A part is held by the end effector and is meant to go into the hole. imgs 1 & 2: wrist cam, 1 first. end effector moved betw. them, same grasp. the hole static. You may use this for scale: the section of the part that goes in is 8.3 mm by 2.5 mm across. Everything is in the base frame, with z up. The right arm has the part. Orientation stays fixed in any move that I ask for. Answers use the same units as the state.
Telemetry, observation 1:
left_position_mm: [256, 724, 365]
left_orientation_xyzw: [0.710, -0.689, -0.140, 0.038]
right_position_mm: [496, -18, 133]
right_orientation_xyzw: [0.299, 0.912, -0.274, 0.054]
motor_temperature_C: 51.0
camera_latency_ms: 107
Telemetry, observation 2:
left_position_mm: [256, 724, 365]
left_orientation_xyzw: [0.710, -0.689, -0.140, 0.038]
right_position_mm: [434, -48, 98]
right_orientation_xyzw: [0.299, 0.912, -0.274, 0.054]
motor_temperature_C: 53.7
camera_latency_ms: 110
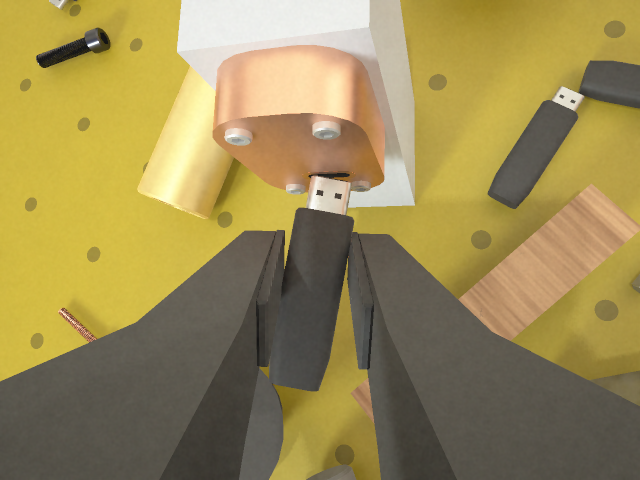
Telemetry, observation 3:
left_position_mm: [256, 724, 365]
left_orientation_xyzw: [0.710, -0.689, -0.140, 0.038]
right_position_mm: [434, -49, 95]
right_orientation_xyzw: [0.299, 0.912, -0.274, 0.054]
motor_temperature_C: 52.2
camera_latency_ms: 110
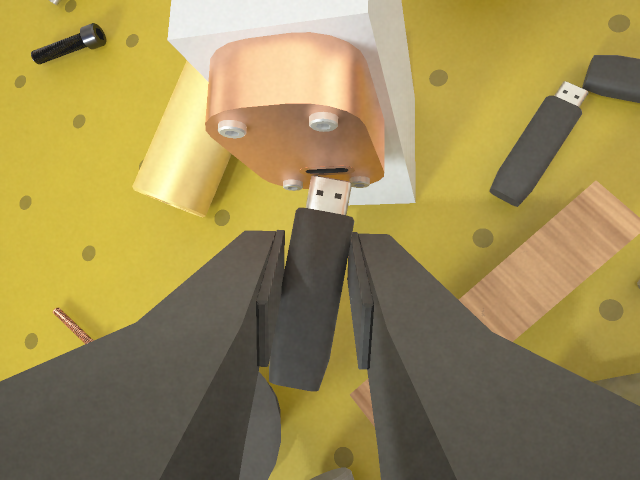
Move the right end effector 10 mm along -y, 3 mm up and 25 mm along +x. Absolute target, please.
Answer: [459, -59, 98]
